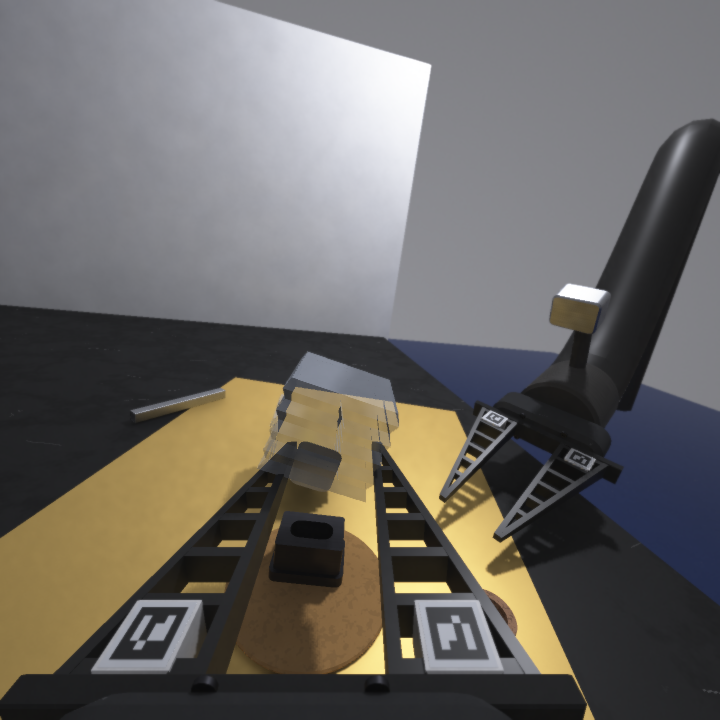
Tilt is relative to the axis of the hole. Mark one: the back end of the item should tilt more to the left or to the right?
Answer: left
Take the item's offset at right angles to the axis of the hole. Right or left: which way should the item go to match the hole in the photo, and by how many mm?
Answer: Right, 4 mm
